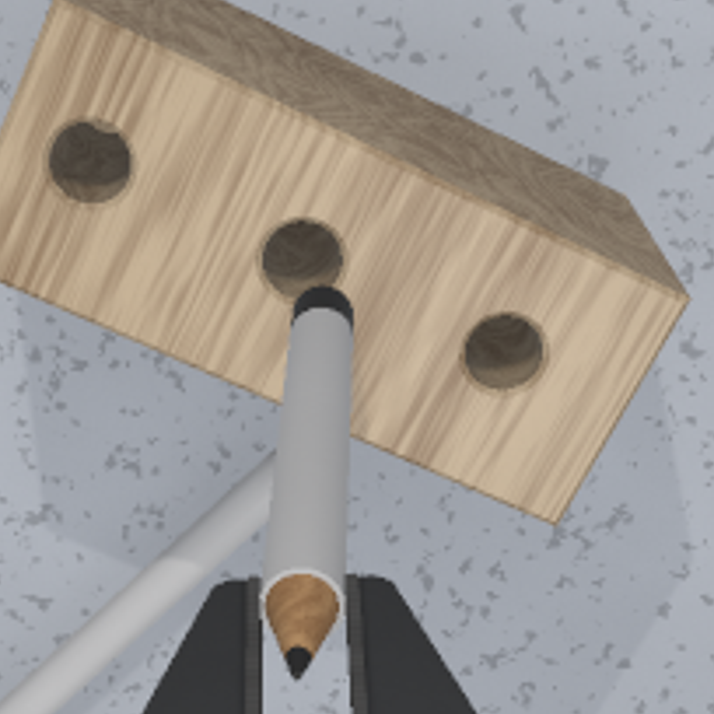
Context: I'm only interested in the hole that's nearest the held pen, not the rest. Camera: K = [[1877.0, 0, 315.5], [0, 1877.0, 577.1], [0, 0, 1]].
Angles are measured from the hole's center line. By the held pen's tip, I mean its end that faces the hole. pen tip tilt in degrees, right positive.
3
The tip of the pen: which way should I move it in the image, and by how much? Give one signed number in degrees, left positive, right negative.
3°
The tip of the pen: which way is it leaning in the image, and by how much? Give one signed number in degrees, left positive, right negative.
-3°
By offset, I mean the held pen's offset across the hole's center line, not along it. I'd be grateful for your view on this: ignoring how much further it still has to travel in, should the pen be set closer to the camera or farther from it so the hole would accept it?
closer
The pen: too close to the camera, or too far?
Too far
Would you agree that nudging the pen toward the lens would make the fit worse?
No
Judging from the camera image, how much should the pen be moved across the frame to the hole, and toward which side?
2.5 mm toward the left
